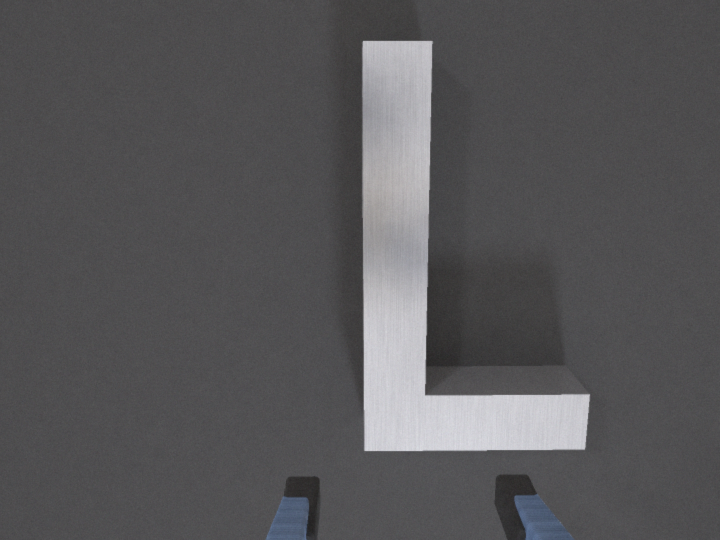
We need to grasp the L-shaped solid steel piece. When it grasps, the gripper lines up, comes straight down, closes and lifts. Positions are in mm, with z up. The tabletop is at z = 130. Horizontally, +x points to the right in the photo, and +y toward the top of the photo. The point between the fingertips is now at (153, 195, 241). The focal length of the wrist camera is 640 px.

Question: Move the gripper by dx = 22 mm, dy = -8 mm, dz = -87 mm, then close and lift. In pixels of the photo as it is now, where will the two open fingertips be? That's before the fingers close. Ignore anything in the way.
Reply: (398, 365) and (503, 364)

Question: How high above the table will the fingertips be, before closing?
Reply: 24 mm

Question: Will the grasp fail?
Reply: Yes.

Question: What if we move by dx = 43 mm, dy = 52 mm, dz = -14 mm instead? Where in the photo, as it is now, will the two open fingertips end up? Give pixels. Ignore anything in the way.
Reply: (525, 231) and (697, 229)

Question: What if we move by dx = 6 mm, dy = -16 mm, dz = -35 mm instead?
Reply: (350, 470) and (486, 469)

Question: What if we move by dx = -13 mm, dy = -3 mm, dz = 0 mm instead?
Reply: (258, 506) and (432, 504)
